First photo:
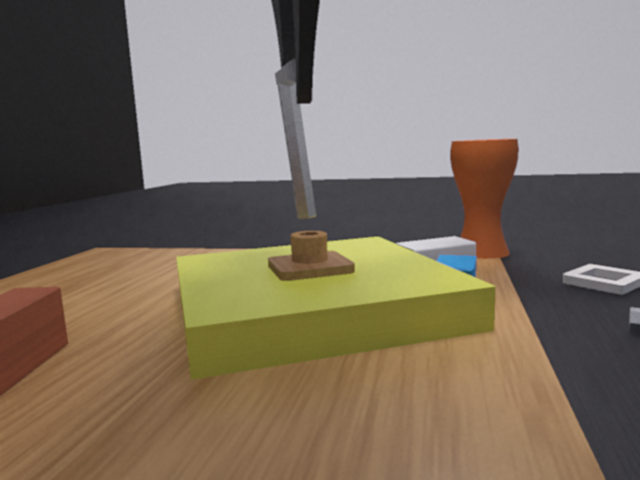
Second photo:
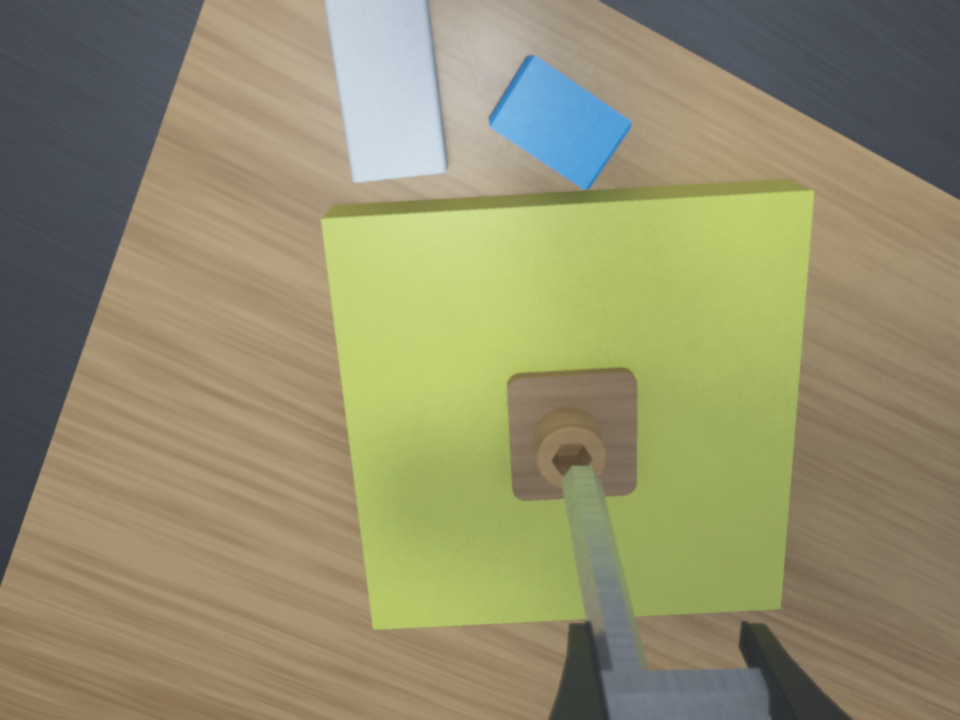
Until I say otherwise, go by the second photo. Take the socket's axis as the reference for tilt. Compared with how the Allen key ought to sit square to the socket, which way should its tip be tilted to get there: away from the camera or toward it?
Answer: Away from the camera

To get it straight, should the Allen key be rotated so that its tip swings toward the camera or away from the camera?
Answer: Away from the camera

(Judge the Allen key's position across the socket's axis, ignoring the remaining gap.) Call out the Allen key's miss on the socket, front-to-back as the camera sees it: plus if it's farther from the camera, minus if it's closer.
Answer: +0.9 mm

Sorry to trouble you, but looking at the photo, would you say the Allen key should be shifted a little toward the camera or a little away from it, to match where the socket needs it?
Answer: toward

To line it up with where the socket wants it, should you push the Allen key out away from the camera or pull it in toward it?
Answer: Pull in

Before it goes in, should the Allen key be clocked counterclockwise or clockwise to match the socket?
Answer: counterclockwise

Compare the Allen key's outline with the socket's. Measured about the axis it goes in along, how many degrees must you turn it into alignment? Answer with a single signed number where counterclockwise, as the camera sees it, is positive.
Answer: +3 degrees

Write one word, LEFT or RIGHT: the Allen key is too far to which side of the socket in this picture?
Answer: RIGHT
